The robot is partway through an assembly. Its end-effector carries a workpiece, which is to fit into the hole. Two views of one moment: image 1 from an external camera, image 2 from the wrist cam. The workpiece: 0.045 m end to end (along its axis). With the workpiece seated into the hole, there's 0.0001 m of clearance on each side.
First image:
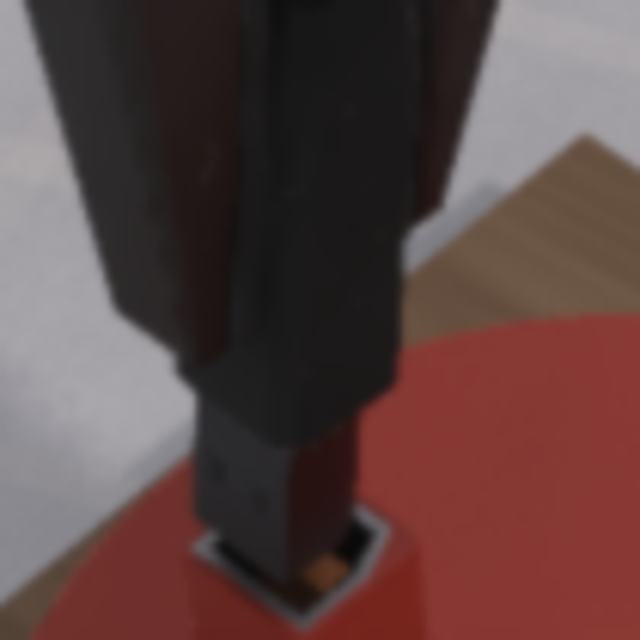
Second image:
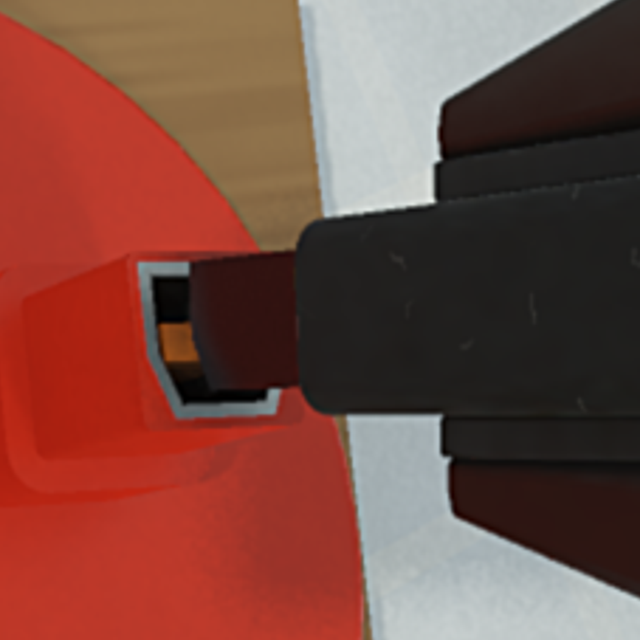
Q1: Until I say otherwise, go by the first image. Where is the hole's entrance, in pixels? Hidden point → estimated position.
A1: (300, 545)
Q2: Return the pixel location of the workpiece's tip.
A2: (281, 523)
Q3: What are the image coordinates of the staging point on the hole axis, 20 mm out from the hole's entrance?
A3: (275, 328)
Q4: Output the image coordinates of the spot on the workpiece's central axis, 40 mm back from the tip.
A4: (299, 12)
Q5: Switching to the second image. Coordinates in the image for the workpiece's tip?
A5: (247, 324)
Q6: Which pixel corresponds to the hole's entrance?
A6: (217, 339)
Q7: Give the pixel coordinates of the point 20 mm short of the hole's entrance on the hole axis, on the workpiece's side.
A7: (432, 269)
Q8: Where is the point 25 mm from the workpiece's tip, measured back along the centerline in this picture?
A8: (543, 305)
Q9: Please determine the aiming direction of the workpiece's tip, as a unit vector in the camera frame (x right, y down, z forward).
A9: [-0.49, -0.01, 0.87]
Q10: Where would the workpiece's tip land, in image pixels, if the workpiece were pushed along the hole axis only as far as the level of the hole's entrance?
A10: (230, 330)
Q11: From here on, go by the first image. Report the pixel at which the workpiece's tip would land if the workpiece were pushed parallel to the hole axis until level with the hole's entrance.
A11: (283, 542)
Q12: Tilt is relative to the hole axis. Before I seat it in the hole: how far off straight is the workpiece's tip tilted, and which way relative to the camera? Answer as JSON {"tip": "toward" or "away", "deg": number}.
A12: {"tip": "toward", "deg": 5}
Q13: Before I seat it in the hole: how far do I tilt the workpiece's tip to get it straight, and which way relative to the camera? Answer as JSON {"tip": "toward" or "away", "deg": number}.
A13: {"tip": "away", "deg": 5}
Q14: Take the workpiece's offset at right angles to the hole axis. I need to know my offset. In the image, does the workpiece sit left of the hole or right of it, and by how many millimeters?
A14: Left of it, 1.0 mm
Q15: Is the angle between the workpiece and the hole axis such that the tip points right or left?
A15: left
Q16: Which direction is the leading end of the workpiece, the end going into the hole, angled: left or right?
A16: left
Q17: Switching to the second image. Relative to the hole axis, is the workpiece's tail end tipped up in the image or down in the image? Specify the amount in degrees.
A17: down, 8 deg
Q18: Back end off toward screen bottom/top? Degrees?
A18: Toward screen bottom, 8°
